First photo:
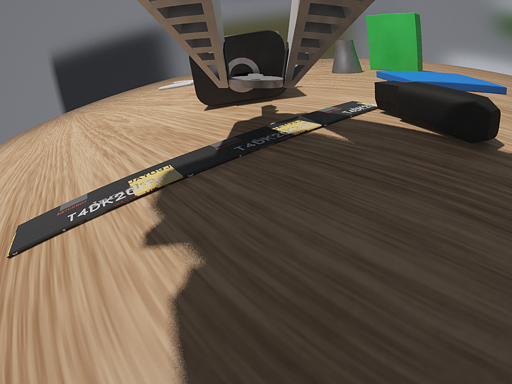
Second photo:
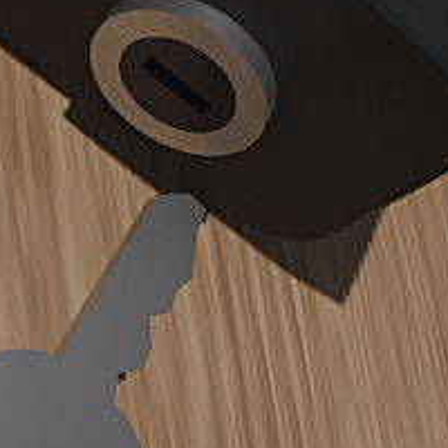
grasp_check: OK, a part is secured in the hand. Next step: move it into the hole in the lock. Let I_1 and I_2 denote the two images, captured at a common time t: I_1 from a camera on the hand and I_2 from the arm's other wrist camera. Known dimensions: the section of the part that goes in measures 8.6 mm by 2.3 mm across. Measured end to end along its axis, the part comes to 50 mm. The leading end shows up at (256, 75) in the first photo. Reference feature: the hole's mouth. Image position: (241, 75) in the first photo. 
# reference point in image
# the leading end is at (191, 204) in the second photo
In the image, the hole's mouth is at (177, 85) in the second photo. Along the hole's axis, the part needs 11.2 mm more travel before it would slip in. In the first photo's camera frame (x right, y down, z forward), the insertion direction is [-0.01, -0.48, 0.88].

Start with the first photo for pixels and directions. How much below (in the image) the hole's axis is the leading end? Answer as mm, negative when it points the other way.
-0.4
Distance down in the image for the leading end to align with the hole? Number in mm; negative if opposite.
+0.4
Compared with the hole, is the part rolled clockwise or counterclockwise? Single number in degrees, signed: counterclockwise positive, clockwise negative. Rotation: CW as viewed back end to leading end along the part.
-8
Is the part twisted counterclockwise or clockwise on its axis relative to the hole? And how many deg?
8° clockwise
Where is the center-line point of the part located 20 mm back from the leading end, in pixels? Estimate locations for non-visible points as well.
(256, 78)
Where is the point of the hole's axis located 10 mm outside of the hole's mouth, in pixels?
(241, 76)
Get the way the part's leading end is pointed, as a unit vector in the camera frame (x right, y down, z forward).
[0.00, -0.48, 0.88]
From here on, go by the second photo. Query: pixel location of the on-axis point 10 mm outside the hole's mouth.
(140, 146)
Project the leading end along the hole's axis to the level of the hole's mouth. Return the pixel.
(229, 134)
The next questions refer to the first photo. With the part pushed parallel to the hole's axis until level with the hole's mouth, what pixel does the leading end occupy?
(255, 74)
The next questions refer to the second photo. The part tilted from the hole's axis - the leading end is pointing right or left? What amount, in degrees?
1° right
